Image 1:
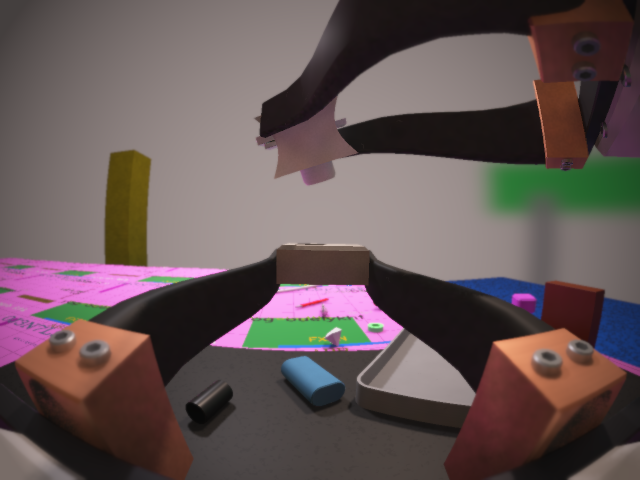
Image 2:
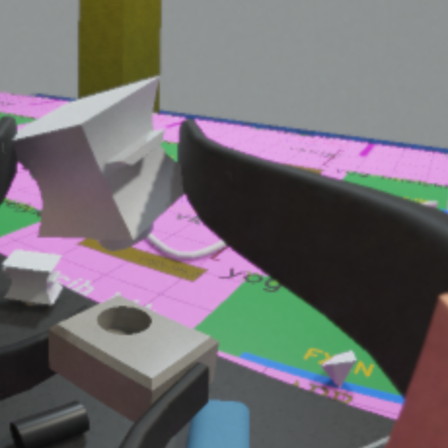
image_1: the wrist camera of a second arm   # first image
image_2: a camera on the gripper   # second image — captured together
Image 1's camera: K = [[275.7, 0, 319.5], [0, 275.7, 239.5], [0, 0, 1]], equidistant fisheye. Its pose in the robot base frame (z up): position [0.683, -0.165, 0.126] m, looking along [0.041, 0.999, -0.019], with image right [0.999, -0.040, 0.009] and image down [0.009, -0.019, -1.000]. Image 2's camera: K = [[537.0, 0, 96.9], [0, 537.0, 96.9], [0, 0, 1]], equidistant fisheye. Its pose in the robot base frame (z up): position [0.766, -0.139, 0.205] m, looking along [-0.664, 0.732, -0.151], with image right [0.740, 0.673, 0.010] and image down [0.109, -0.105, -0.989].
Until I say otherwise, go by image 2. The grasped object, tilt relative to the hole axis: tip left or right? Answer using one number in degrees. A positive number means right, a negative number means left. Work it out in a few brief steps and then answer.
Tip at (128, 236)
30 mm back along its center line: (80, 129)
If it were straight, that would be at (133, 119)
The difference has a component of 52.5 px left
At about 4.2 px/mm, that's 52.5 / 4.2 = 12.5 mm
Its tail end leans asin(12.5 / 30) = 25° that way, so its tip points right
Answer: 25
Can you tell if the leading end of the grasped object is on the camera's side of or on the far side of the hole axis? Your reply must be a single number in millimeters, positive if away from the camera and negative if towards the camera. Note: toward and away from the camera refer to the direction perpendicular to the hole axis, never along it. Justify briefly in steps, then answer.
Image 2: tip at (128, 236), hole at (124, 319)
Image 1: tip at (320, 180), hole at (310, 244)
Let g be the gap along the axis, d the offset away from image 2's camera, and s the offset to the right in image 2
s ≈ 0.3 mm
In image 2 it looks 21.2 mm out along the axis: 0.84 g + 0.54 d = 21.2
In image 1 it looks 4.0 mm across the axis (right is positive): -0.63 d + 0.78 s = 4.0
Solving: g = 29.1 mm, d = -6.0 mm
Answer: -6.0
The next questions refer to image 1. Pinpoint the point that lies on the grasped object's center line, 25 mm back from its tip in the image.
(304, 128)
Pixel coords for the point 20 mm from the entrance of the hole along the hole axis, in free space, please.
(311, 201)
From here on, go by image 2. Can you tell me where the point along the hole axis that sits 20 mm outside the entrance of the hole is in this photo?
(126, 257)
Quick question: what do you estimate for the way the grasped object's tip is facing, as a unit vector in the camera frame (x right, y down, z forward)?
[0.40, 0.91, 0.12]
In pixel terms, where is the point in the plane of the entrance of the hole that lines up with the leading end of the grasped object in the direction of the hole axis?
(124, 331)
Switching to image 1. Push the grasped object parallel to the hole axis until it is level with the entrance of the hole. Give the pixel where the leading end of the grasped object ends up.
(319, 244)
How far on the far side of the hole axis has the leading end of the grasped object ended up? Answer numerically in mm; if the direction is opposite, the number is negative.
-4.5
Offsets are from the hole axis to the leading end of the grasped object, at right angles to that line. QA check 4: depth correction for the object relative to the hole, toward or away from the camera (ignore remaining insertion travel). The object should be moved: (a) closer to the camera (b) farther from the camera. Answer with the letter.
b
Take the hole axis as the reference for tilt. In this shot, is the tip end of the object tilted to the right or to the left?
It's tilted to the right.
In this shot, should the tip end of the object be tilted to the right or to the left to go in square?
It should be tilted to the left.
